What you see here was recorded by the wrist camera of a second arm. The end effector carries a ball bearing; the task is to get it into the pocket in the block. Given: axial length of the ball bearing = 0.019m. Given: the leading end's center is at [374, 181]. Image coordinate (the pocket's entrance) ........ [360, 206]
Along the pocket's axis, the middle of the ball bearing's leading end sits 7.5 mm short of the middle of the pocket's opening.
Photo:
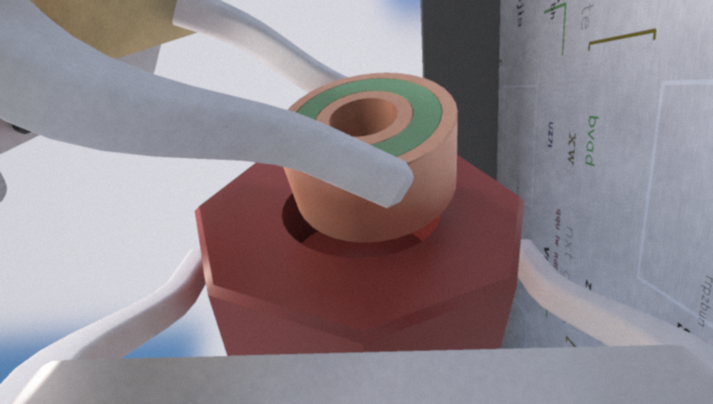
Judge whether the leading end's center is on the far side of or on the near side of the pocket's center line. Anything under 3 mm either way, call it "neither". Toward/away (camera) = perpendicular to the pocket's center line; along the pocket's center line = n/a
neither

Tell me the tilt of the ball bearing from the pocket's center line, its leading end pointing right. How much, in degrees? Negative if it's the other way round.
7

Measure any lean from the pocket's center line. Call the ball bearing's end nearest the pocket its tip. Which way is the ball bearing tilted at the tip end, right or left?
Right

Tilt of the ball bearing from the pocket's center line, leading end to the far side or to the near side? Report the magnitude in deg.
far side, 11 deg

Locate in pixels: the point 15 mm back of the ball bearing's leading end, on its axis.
[365, 131]

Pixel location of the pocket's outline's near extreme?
[360, 258]

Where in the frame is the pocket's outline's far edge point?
[361, 169]

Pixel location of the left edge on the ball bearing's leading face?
[297, 189]

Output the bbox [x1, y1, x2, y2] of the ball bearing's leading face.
[296, 134, 455, 242]

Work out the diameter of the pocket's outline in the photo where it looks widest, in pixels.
159 px

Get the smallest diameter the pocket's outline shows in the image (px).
88 px

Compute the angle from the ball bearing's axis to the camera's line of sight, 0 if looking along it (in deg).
49 deg

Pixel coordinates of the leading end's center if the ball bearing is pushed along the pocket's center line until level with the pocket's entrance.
[374, 205]
